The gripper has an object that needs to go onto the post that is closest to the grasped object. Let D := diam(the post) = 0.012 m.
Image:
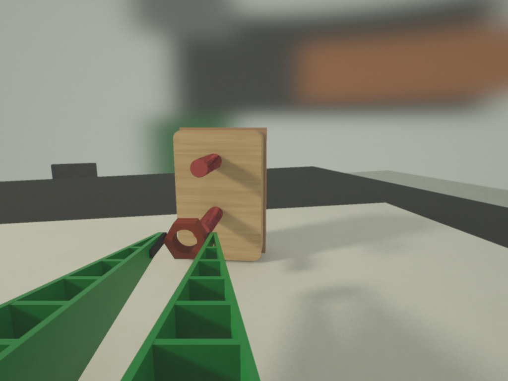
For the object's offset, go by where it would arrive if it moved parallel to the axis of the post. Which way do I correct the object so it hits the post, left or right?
left
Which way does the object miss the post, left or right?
right
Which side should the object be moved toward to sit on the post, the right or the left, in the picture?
left
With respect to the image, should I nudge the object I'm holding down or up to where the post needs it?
down
